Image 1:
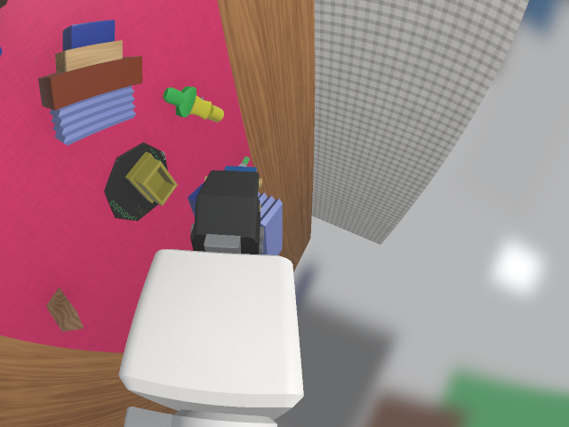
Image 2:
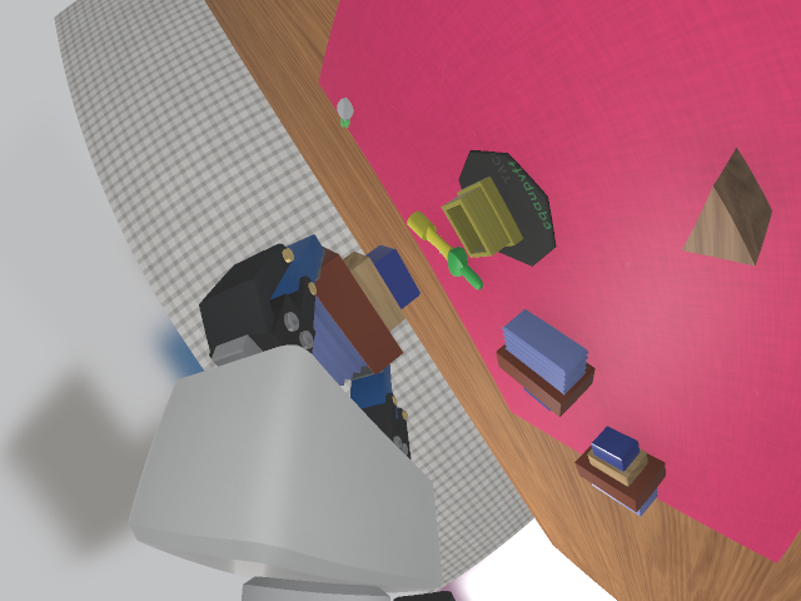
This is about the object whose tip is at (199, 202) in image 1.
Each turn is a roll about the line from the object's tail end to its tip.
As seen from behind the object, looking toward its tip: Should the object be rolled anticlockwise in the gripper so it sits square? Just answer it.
no

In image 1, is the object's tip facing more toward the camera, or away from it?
away
